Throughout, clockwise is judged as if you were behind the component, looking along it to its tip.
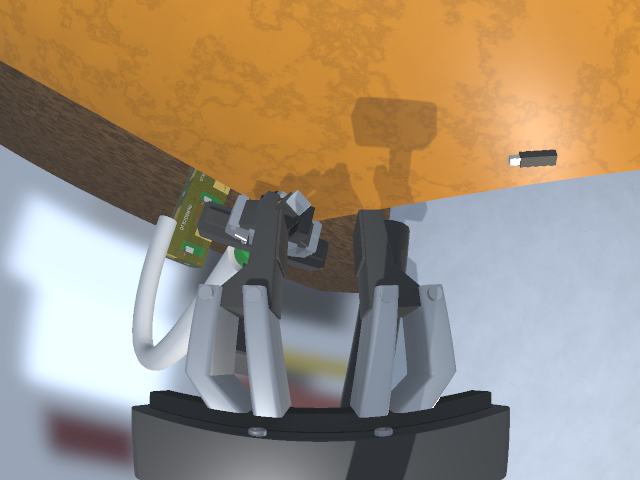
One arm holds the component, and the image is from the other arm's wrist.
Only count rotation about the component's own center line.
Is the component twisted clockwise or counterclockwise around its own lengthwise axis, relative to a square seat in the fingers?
Counterclockwise
